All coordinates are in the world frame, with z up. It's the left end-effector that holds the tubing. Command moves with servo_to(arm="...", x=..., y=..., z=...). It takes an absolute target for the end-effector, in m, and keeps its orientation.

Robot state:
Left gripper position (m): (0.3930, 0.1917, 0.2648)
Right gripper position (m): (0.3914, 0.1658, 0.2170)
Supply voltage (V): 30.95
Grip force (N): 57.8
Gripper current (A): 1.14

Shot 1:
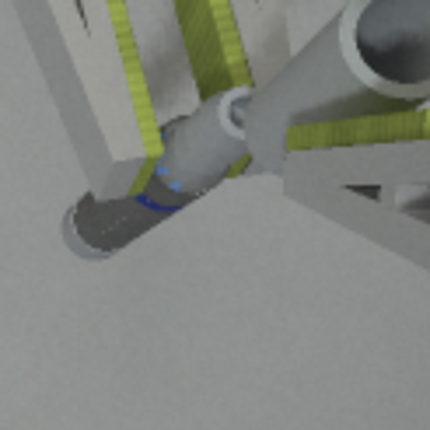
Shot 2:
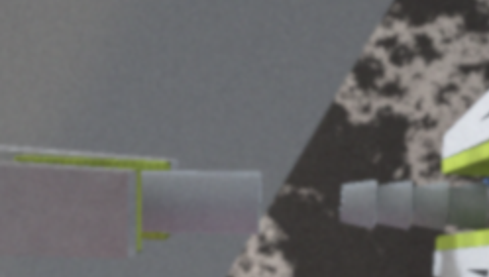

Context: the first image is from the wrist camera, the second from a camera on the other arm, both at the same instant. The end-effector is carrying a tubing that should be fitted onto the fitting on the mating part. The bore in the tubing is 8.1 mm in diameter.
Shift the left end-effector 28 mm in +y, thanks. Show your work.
Now at (0.3930, 0.1917, 0.2648)
Move by (0.0000, 0.0280, 0.0000)
x: 0.3930 + 0.0000 = 0.3930
y: 0.1917 + 0.0280 = 0.2197
z: 0.2648 + 0.0000 = 0.2648
=> servo_to(arm="left", x=0.3930, y=0.2197, z=0.2648)
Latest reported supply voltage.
30.95 V
